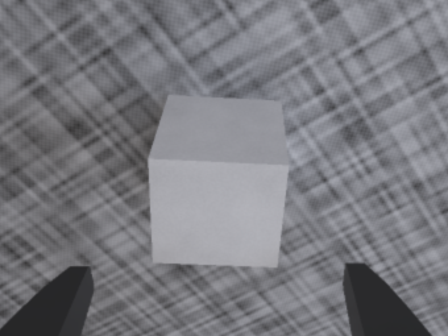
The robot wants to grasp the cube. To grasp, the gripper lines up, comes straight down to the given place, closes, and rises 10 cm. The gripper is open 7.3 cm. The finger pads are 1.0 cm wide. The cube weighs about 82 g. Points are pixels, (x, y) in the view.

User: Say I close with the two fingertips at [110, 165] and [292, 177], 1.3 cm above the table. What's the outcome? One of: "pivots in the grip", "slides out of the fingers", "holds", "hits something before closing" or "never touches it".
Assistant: holds
